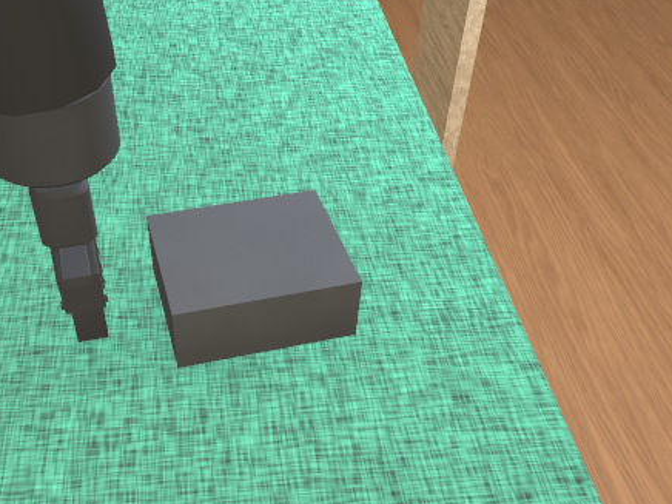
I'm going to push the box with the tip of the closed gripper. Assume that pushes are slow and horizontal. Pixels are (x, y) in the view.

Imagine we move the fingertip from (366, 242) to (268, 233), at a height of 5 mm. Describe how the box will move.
It slides, and turns counterclockwise by about 25° (seen from above).
